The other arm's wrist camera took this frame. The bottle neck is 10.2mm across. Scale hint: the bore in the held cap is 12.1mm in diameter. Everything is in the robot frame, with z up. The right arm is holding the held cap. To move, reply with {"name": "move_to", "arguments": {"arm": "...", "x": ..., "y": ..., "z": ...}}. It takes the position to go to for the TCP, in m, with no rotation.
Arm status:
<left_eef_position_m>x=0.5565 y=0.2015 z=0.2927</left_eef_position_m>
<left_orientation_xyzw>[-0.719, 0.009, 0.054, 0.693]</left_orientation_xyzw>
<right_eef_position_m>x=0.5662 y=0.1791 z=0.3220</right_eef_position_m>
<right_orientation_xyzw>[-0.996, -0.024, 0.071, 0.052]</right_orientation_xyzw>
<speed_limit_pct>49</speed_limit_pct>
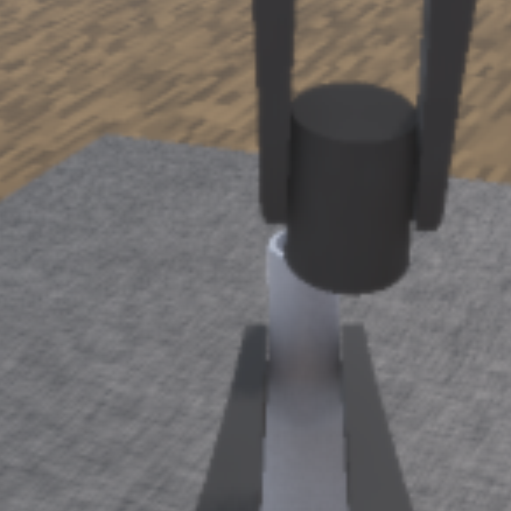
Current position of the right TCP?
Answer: x=0.5662 y=0.1791 z=0.3220

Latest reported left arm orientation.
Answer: [-0.719, 0.009, 0.054, 0.693]
